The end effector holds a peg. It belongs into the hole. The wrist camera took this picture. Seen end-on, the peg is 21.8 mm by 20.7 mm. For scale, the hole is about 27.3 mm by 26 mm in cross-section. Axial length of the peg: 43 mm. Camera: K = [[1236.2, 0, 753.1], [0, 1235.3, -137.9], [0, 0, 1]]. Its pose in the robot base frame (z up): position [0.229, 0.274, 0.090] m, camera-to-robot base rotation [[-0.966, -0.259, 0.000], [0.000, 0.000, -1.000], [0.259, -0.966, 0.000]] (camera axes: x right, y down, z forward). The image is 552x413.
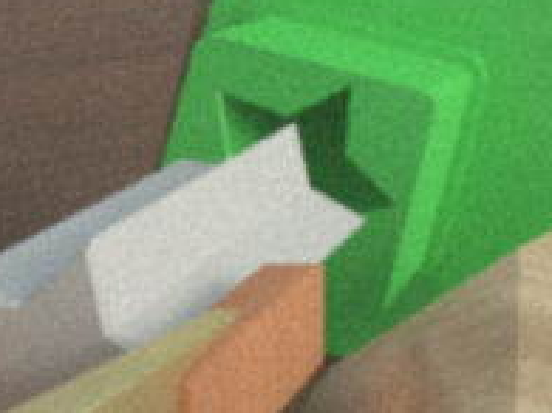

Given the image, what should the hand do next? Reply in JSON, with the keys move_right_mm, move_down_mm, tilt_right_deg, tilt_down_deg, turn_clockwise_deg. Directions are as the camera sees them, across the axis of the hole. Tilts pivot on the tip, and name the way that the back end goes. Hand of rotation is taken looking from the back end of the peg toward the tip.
{"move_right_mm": -5.9, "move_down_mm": 1.2, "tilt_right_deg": 0, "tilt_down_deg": 0, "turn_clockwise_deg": 15}

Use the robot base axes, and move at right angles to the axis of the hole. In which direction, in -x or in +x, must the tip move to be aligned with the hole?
+x

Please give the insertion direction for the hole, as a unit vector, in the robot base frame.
[0.00, -1.00, 0.00]

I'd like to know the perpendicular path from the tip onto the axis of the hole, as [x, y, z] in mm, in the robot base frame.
[5.4, 0.0, -2.7]
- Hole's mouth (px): (288, 178)
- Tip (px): (264, 218)
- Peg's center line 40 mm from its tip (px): (68, 362)
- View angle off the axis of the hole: 24.5°

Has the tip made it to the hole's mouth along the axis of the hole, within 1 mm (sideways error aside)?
No
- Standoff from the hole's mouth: 22.8 mm
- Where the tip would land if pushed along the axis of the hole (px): (333, 168)
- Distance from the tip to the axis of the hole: 6.0 mm
